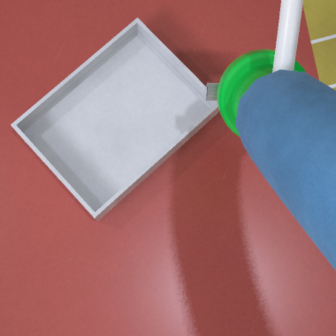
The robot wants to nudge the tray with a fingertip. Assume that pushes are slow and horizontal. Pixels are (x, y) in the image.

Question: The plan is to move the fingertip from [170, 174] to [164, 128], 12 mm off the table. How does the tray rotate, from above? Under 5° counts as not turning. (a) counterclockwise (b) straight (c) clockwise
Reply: a
